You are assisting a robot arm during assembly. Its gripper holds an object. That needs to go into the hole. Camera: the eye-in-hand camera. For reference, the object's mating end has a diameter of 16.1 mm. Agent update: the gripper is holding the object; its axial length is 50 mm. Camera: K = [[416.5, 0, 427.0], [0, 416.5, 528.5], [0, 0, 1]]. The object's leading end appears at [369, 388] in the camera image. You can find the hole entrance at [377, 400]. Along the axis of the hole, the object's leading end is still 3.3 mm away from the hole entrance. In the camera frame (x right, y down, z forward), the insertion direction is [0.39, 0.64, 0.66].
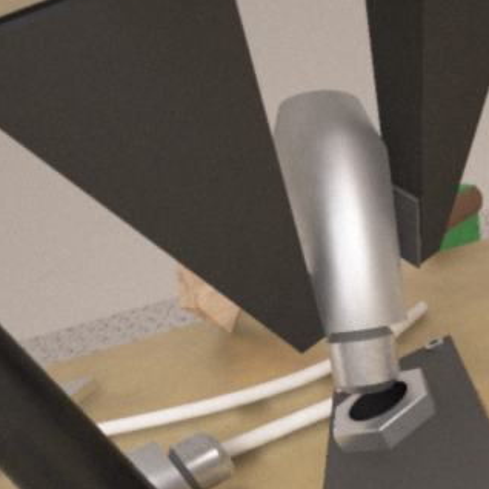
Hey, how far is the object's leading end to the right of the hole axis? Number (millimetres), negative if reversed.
-0.4
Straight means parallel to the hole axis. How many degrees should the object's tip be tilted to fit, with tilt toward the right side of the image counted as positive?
20°
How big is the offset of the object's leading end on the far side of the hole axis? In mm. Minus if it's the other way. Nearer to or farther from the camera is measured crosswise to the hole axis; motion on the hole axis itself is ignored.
+0.7
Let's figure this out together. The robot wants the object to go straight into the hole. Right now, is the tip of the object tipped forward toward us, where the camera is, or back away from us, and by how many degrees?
Forward toward us, 9 degrees.
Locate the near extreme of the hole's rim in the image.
[384, 413]
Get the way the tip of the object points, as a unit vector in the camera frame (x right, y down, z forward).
[0.11, 0.85, 0.52]
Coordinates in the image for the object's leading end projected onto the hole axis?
[371, 388]
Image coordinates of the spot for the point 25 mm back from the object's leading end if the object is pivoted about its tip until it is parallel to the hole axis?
[311, 283]
